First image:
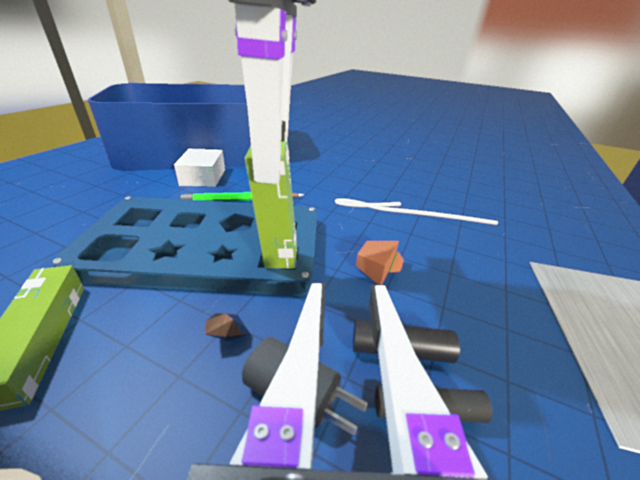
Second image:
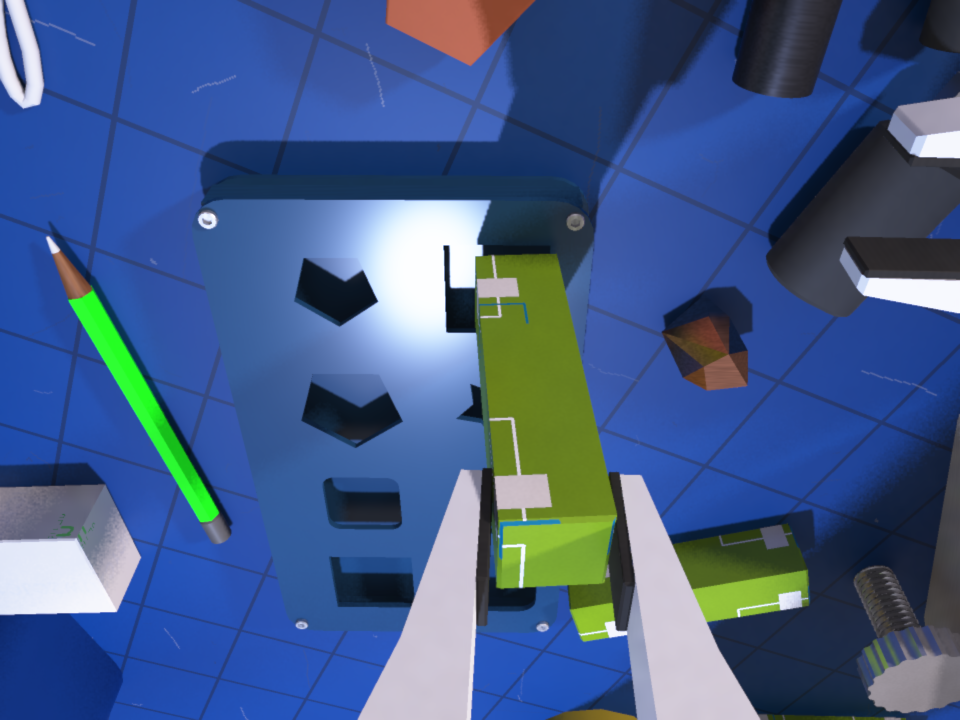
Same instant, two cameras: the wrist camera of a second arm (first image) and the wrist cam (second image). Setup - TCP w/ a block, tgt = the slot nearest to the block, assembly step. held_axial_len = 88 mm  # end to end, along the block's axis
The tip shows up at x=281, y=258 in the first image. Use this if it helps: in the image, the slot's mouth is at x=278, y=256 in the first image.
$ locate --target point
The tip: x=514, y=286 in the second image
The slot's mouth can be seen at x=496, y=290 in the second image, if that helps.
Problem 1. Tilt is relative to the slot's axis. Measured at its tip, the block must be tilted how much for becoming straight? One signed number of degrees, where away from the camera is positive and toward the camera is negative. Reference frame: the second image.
+4°

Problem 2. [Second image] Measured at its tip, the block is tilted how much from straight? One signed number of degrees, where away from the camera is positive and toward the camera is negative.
-4°

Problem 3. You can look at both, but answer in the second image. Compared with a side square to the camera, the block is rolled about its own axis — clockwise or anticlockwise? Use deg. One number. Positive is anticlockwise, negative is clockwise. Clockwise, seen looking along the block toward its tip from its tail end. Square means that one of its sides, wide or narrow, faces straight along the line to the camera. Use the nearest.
-9

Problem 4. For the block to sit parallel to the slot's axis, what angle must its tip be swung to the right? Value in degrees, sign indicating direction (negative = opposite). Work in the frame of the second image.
+4

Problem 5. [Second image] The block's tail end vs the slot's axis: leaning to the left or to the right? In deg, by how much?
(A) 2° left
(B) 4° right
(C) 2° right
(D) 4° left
B

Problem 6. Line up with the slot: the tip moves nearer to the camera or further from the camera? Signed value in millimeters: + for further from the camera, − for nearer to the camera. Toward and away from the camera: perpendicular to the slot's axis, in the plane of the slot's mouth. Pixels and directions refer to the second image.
+2.6

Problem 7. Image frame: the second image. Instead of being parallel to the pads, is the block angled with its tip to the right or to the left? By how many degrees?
6° left

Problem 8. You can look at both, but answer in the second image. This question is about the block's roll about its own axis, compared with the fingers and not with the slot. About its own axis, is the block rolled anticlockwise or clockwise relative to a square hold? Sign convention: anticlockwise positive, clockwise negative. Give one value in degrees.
0

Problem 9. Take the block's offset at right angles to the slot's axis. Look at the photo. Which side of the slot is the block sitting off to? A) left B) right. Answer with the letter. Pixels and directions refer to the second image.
B
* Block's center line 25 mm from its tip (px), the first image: x=278, y=232
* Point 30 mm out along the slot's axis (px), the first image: x=277, y=224
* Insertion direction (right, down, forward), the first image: [-0.05, 0.81, 0.58]
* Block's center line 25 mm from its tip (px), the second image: x=523, y=344
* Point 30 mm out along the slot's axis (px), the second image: x=496, y=355
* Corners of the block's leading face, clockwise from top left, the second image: x=477, y=256, x=553, y=254, x=548, y=314, x=477, y=316
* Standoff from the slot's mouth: 2.1 mm
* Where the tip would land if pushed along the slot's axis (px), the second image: x=514, y=282
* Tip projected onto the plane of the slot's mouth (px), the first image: x=281, y=260

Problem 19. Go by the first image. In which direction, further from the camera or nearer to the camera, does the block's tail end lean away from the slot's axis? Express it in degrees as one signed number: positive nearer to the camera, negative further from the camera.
+3

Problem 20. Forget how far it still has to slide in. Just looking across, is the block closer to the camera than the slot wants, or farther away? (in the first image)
closer

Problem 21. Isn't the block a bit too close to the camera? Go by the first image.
Yes
